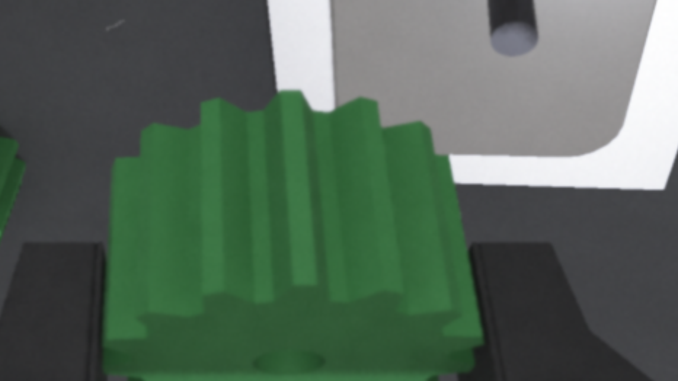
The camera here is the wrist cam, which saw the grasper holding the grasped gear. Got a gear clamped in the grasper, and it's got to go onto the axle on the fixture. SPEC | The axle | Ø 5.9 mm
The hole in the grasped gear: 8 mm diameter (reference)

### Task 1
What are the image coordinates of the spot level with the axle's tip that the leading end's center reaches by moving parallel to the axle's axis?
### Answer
[294, 62]
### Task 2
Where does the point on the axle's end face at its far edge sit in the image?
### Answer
[512, 56]
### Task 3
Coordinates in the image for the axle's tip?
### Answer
[514, 39]
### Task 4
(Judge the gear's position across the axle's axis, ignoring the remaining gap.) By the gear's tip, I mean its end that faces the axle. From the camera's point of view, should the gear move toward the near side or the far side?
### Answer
Toward the near side.
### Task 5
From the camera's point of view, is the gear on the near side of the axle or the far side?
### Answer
The far side.
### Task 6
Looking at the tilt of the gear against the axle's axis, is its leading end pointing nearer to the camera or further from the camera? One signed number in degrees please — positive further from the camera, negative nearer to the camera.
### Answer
-10
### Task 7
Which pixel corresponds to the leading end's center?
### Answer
[278, 188]
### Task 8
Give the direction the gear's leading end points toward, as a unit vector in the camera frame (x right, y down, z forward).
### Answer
[0.00, -0.83, 0.56]
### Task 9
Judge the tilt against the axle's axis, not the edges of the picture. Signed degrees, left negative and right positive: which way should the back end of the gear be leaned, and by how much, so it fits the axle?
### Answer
-8°
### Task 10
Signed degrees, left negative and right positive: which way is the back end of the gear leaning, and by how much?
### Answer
+8°
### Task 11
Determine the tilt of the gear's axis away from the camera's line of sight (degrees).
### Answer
60°
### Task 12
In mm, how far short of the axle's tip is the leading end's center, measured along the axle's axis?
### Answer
22.7 mm
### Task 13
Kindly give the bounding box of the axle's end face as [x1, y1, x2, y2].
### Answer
[490, 22, 538, 56]
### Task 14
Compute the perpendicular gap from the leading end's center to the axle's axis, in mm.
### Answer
29.1 mm
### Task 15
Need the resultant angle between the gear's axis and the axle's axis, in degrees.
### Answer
13°
